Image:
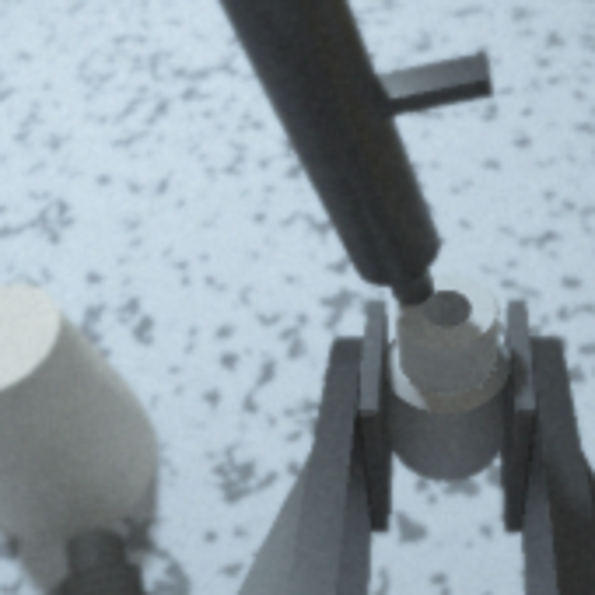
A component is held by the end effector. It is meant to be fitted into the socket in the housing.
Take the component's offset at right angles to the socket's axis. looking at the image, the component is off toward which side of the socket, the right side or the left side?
the left side
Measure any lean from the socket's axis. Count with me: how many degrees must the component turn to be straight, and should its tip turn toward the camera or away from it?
6 degrees, toward the camera.
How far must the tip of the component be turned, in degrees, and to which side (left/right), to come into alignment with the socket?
14 degrees, left
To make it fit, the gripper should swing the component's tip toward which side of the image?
Left
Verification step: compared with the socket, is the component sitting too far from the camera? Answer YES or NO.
YES
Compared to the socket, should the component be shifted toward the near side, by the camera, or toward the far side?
Toward the near side, 2 mm.
